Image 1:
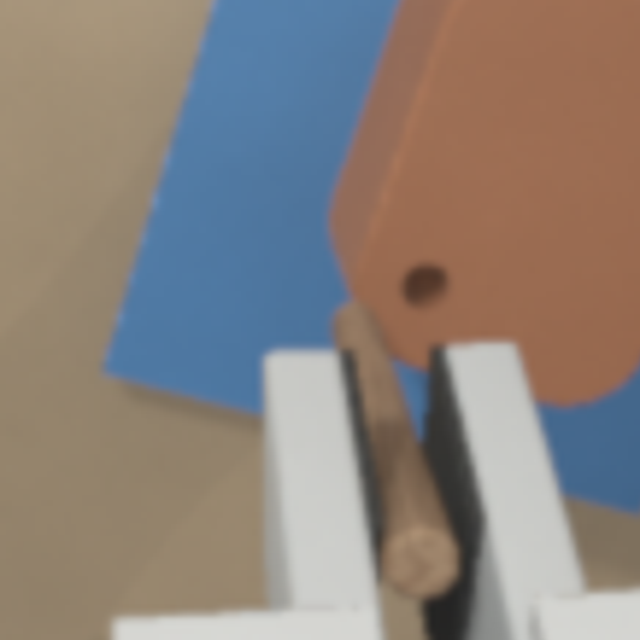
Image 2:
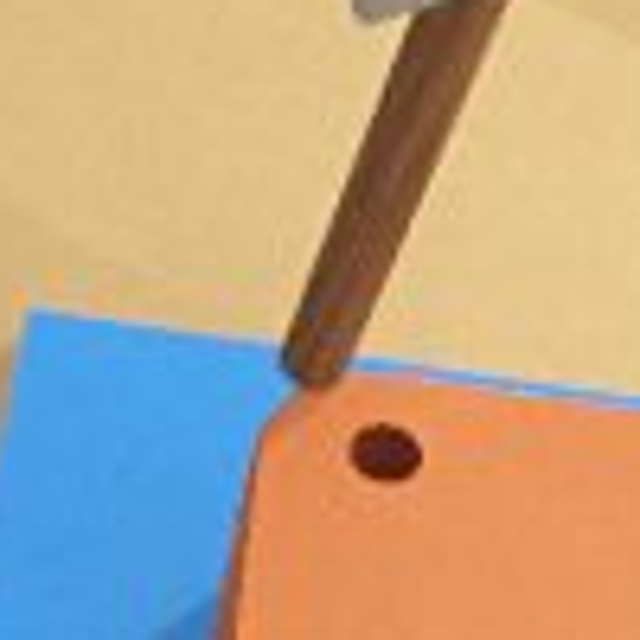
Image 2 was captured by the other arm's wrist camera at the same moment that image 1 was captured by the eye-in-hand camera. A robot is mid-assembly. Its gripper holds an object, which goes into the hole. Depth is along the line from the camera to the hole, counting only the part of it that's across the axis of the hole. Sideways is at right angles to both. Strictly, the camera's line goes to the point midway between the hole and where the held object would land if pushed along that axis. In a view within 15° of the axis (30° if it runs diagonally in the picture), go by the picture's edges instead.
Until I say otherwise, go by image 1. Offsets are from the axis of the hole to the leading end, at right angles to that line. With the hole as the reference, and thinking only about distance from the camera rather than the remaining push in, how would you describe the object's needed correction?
Closer to the camera
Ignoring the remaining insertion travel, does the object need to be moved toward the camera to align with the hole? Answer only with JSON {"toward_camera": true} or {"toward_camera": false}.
{"toward_camera": true}
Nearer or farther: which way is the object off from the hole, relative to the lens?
Farther
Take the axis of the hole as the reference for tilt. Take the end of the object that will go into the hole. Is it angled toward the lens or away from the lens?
Away from the lens
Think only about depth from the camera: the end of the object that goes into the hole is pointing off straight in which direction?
Away from the camera
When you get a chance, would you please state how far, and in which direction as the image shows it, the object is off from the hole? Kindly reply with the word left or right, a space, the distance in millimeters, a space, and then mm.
left 8.8 mm
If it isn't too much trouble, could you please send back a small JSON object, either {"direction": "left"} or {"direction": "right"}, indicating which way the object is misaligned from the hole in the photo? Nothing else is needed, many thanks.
{"direction": "left"}
